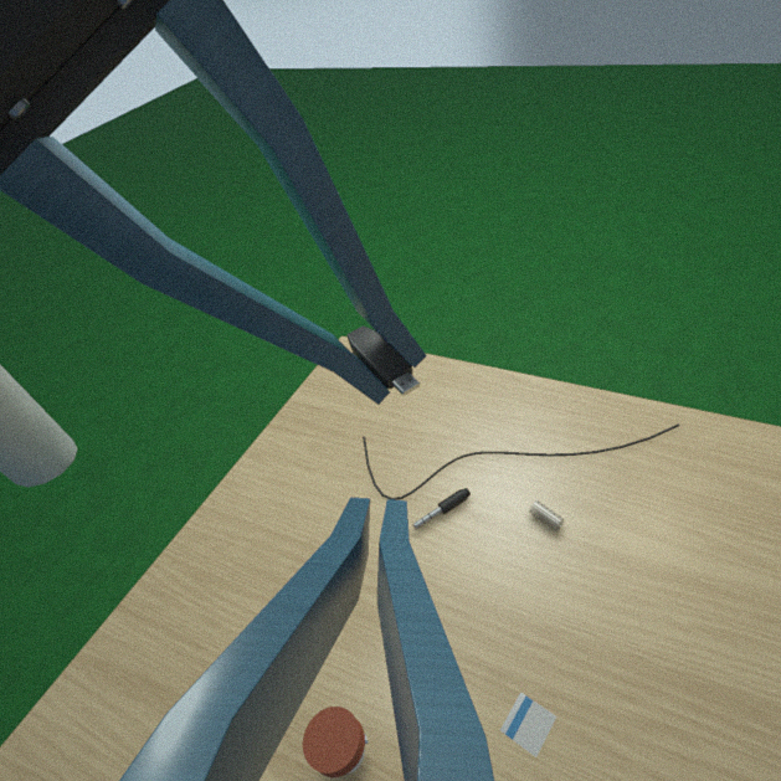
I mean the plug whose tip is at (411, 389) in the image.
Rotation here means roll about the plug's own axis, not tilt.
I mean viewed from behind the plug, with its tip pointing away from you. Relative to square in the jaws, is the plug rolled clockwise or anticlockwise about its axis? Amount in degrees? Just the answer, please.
anticlockwise, 24 degrees
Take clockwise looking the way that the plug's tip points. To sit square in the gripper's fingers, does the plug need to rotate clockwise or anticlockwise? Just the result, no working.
clockwise
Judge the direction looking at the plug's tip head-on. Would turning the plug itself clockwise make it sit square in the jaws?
no
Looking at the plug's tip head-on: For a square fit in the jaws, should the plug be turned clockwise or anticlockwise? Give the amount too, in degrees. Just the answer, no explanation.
anticlockwise, 24 degrees
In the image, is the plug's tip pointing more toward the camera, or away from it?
toward
